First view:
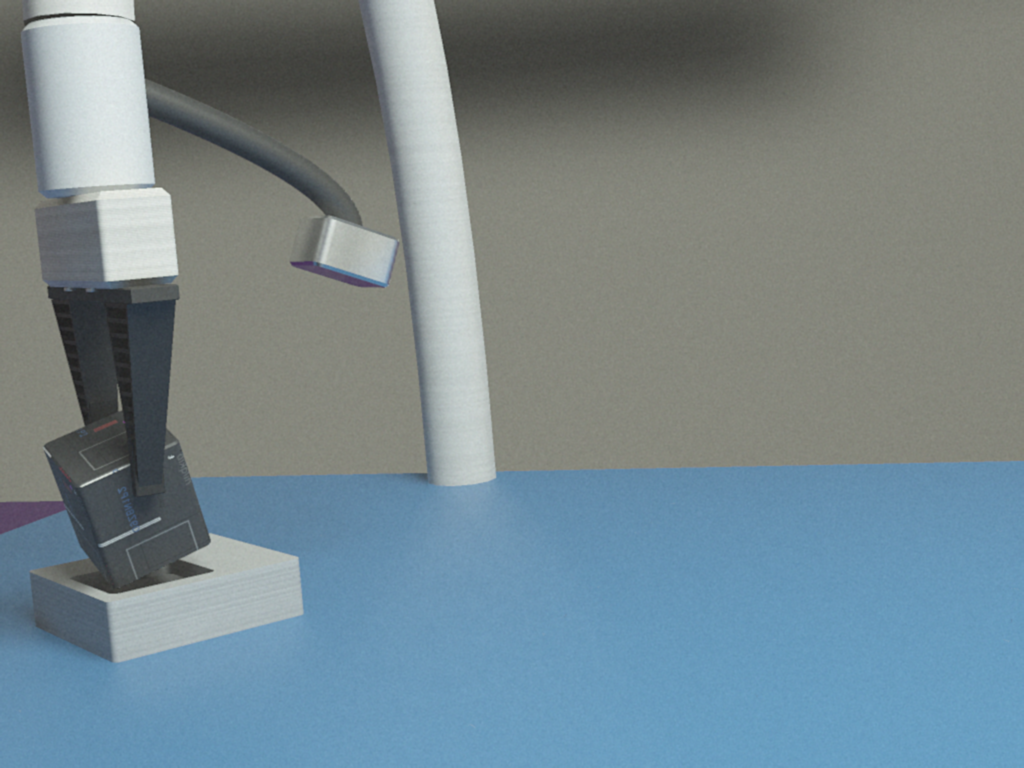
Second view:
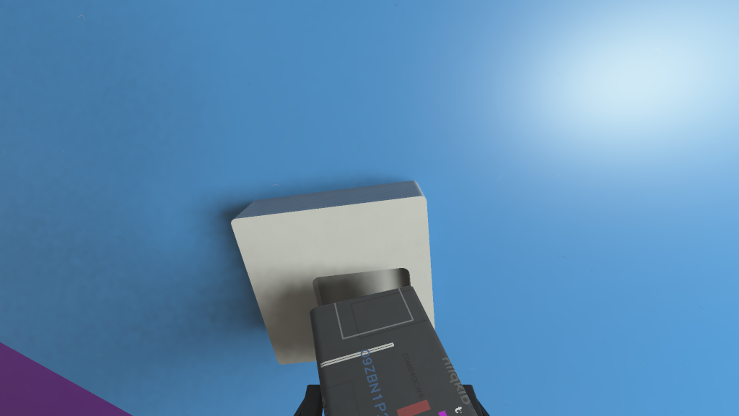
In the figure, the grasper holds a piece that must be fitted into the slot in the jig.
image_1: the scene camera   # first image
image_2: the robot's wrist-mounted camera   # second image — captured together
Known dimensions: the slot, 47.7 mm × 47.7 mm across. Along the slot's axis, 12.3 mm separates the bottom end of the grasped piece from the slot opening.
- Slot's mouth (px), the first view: (141, 574)
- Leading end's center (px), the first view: (145, 544)
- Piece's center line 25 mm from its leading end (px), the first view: (128, 497)
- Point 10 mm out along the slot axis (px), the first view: (139, 551)
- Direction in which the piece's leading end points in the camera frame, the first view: [0.16, 0.85, 0.50]
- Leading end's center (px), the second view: (362, 324)
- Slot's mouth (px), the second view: (366, 311)
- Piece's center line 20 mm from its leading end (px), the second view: (375, 367)
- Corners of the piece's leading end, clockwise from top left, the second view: (311, 308), (411, 284), (400, 336), (318, 359)
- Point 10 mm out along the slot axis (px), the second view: (366, 326)
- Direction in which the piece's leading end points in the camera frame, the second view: [-0.29, -0.59, 0.75]
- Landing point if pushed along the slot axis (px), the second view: (363, 306)
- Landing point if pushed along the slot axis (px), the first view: (148, 572)
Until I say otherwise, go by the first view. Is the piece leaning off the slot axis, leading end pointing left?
No
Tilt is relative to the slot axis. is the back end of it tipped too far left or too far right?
left
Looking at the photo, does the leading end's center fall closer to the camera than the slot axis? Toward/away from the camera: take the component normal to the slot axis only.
No
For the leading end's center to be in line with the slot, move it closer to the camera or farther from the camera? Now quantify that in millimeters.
2.5 mm closer
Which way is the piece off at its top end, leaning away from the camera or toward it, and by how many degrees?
Toward the camera, 21°
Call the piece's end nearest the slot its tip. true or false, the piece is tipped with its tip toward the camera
false
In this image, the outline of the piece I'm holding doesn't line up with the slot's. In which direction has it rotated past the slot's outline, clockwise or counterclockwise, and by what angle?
Clockwise, 7°.
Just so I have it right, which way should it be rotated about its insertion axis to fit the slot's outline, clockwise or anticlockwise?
Anticlockwise
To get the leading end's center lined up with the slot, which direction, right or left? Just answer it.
Left
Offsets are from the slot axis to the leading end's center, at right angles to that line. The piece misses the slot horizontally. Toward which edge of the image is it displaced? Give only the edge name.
right
